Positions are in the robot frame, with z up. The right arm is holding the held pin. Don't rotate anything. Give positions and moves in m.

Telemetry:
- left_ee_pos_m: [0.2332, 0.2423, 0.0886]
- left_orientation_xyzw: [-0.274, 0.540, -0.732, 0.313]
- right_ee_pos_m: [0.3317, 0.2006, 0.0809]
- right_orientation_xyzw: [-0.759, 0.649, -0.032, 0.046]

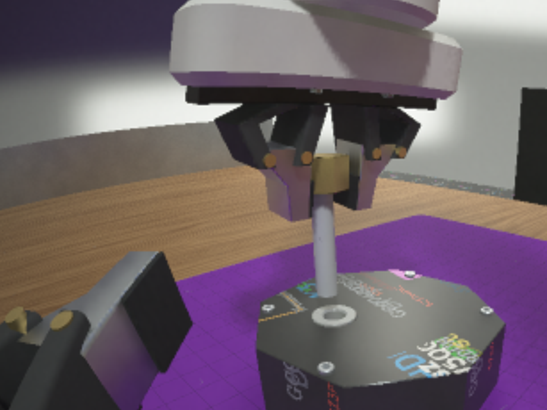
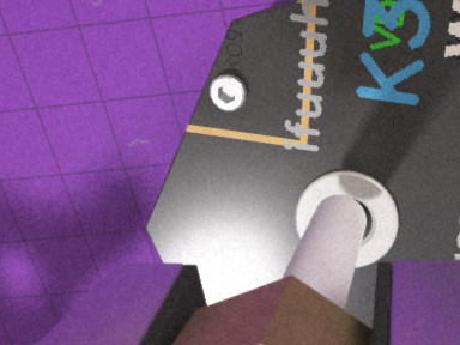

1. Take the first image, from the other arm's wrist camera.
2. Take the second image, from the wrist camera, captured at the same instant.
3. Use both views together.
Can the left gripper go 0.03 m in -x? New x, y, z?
[0.2032, 0.2423, 0.0886]
